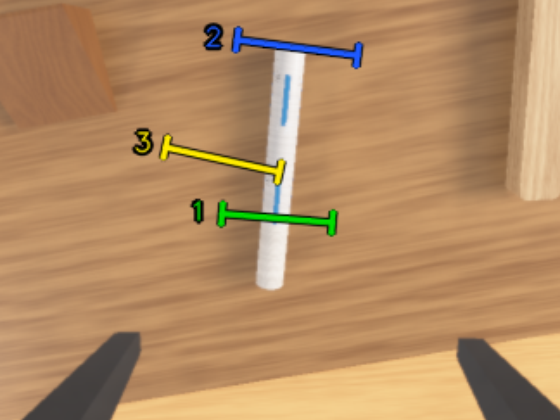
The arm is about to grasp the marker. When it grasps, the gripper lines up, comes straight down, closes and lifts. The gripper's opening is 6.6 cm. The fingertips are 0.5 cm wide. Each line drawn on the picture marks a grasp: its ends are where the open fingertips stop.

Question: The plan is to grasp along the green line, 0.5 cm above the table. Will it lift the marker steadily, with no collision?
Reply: Yes
